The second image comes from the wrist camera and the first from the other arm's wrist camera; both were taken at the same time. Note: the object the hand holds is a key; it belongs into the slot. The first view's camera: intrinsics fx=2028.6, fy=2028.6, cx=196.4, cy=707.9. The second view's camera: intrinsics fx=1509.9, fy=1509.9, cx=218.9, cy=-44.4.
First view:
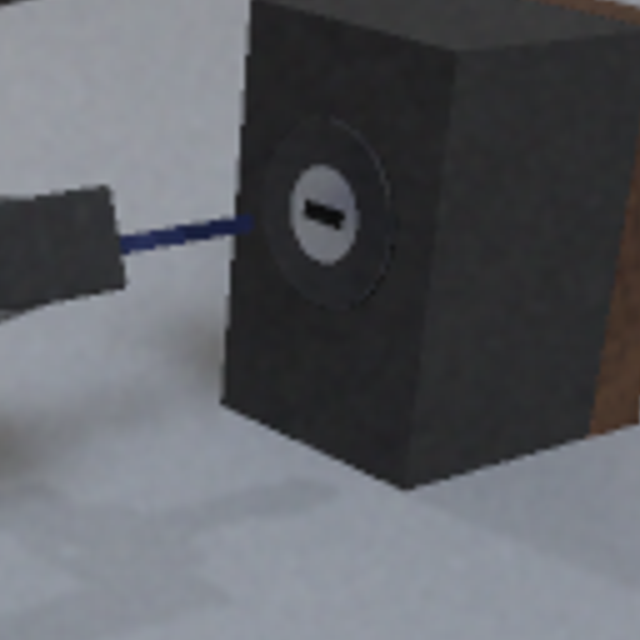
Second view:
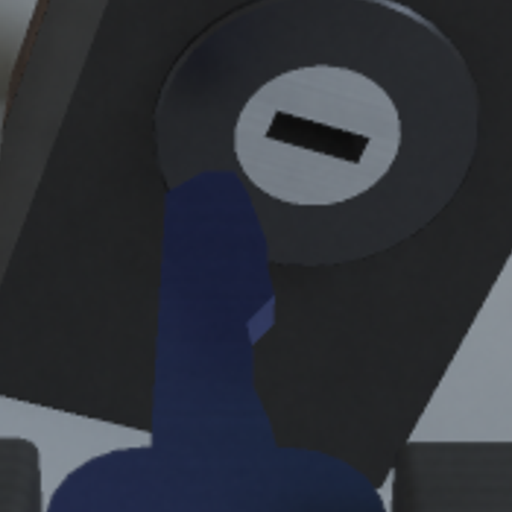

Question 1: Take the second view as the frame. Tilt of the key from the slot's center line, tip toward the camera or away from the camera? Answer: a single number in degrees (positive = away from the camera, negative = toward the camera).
0
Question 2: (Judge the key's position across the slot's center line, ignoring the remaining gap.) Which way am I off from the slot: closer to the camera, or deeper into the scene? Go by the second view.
Closer to the camera.
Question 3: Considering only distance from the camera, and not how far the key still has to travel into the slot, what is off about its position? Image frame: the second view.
It is too close to the camera
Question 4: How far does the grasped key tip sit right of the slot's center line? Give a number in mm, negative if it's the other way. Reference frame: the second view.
-9
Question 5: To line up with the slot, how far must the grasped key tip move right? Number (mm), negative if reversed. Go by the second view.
9
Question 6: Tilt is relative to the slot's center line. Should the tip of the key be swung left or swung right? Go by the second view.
It should be swung left.
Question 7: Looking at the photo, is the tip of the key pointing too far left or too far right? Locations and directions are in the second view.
It's pointing too far right.
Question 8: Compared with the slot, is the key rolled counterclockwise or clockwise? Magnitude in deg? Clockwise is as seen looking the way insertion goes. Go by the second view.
counterclockwise, 20°
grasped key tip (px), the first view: [247, 222]
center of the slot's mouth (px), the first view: [323, 214]
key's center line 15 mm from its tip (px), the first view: [170, 236]
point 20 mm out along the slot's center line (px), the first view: [225, 231]
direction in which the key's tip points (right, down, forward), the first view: [0.79, -0.27, 0.55]
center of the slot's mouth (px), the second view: [317, 137]
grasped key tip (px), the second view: [219, 184]
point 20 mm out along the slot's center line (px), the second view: [343, 283]
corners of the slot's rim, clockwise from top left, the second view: [276, 109], [370, 137], [357, 163], [264, 136]
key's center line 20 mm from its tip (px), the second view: [217, 350]
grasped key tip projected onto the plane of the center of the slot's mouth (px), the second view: [215, 132]
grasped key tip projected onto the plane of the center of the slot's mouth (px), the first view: [284, 216]
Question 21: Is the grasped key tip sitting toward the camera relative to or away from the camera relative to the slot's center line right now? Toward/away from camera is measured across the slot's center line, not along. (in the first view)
away
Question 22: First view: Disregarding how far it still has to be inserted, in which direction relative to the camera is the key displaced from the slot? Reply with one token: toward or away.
away
